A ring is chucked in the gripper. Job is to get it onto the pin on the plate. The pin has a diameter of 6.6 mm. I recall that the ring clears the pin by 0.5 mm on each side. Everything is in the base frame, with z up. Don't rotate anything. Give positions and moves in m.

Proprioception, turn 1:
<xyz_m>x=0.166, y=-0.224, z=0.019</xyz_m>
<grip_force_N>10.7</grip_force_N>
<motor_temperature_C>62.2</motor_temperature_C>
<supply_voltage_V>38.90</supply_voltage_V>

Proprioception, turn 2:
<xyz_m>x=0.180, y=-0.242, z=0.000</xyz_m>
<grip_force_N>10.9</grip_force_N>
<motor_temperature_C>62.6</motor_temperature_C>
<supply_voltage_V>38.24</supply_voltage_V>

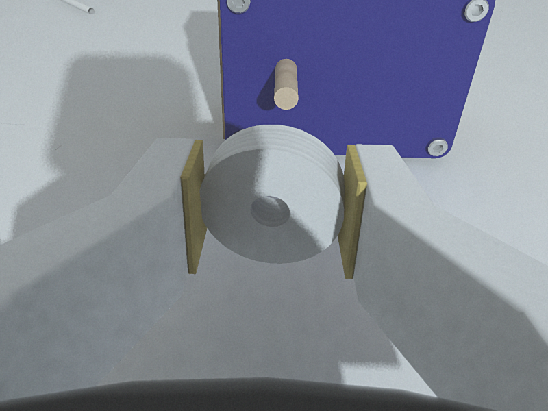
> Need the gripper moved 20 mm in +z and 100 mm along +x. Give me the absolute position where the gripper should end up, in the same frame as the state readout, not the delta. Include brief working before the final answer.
Now at x=0.180, y=-0.242, z=0.000
Move by x=0.100, y=0.000, z=0.020
x: 0.180 + 0.100 = 0.280
y: -0.242 + 0.000 = -0.242
z: 0.000 + 0.020 = 0.020
Answer: x=0.280, y=-0.242, z=0.020
